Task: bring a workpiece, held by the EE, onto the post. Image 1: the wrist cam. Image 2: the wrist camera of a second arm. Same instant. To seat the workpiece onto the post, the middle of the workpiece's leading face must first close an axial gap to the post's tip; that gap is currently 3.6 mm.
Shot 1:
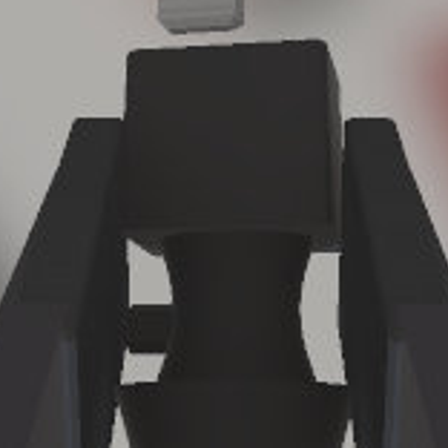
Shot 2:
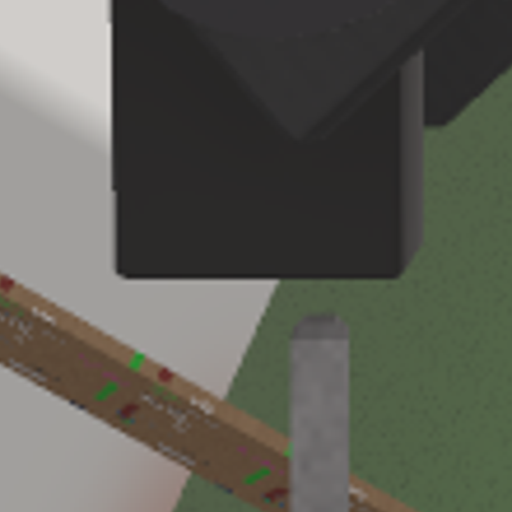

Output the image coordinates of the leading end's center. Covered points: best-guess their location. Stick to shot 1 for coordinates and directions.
[237, 67]
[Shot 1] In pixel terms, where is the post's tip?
[199, 30]
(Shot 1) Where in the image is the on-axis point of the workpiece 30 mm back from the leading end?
[236, 380]
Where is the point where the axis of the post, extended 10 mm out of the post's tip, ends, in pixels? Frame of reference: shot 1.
[194, 123]
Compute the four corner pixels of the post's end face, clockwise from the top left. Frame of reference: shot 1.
[166, 29], [229, 25], [233, 30], [171, 34]
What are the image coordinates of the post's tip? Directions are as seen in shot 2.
[320, 318]
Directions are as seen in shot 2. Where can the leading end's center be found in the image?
[281, 260]
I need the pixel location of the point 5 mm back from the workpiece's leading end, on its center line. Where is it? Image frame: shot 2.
[281, 170]
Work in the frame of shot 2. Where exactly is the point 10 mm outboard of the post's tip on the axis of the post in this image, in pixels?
[320, 145]
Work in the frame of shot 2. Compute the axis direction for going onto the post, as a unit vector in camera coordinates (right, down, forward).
[0.00, 1.00, 0.02]
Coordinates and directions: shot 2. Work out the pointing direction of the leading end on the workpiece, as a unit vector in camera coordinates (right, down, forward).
[0.01, 1.00, 0.06]
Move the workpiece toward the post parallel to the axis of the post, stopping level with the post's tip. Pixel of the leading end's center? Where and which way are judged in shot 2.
[281, 324]
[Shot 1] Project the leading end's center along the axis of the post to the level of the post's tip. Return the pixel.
[238, 34]
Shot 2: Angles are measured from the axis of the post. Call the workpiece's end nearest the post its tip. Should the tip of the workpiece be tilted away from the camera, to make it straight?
No
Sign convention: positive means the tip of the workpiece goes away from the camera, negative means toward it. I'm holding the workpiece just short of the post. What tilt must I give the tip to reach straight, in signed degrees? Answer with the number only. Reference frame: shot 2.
-2
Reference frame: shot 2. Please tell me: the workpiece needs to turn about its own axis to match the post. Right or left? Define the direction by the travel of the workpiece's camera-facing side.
Right
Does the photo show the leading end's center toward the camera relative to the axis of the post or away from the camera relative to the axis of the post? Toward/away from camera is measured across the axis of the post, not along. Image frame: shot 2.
Toward
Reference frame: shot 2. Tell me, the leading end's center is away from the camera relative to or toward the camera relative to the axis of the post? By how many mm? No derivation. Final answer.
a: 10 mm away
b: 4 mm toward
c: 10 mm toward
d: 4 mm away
b
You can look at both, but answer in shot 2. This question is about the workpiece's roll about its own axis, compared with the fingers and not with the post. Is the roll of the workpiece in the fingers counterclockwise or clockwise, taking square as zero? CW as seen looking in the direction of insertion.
Counterclockwise
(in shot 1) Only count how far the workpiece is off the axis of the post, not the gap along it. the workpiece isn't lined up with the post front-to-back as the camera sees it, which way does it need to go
forward, toward the camera
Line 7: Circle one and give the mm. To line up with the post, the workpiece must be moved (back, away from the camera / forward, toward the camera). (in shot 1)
Forward, toward the camera, 1 mm
